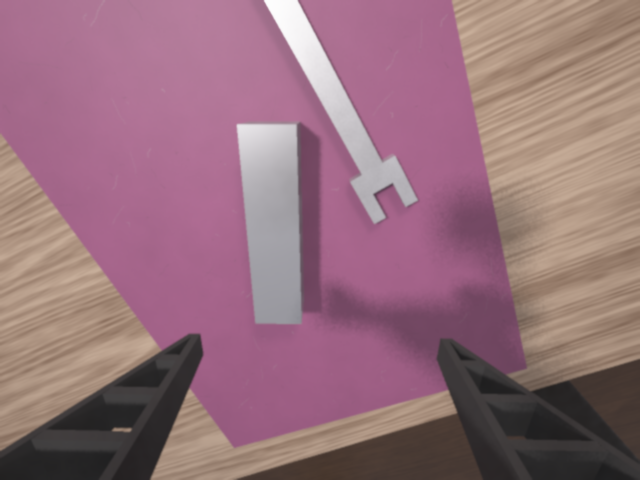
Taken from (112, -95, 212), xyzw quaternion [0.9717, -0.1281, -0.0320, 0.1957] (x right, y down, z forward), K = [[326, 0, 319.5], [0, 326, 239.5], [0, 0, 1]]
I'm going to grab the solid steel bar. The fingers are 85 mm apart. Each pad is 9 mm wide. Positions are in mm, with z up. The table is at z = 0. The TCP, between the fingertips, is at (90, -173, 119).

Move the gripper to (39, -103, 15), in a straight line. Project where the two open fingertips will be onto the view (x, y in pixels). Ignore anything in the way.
(136, 150) and (279, 152)

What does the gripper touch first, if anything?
The solid steel bar

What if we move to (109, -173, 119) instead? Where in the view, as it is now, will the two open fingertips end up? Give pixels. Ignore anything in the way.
(253, 333) and (494, 337)

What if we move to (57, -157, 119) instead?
(100, 328) and (340, 332)

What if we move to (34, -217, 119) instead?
(123, 449) and (321, 453)

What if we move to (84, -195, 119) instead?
(210, 391) and (430, 395)

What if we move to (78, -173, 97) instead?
(193, 315) and (393, 318)

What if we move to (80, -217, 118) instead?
(221, 429) and (426, 433)

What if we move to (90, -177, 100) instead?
(221, 319) and (424, 323)

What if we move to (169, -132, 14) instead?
(363, 139) and (509, 141)
